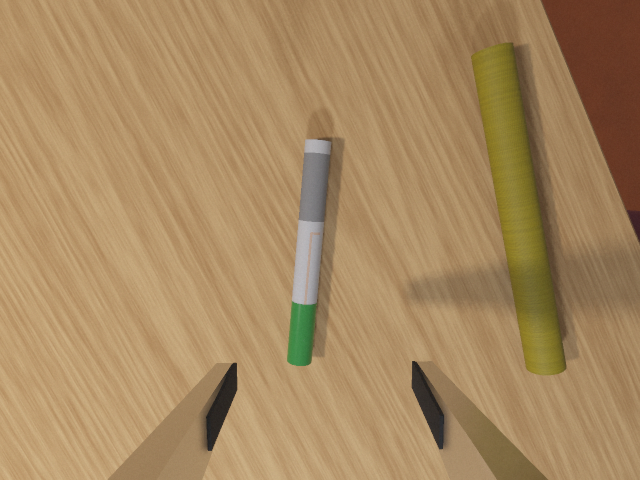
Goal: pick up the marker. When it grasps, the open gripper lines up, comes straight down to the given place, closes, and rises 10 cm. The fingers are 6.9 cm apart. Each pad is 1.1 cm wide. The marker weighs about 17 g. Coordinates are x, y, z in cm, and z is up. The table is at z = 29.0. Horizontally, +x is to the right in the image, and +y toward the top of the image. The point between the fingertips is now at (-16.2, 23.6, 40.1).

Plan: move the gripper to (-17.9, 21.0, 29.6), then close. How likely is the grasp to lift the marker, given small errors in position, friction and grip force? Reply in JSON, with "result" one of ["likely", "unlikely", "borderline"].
{"result": "likely"}

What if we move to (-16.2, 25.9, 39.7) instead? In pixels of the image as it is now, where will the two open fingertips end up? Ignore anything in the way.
(238, 315) and (410, 313)

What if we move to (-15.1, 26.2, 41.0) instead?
(261, 317) and (449, 315)

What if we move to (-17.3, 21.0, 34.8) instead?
(238, 377) and (369, 376)

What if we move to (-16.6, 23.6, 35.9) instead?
(247, 337) and (386, 335)

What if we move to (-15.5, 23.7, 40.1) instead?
(254, 372) and (429, 371)

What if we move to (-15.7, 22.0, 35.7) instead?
(264, 366) and (401, 365)

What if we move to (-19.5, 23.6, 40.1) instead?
(154, 375) and (327, 374)

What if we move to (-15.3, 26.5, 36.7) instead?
(269, 284) and (416, 283)
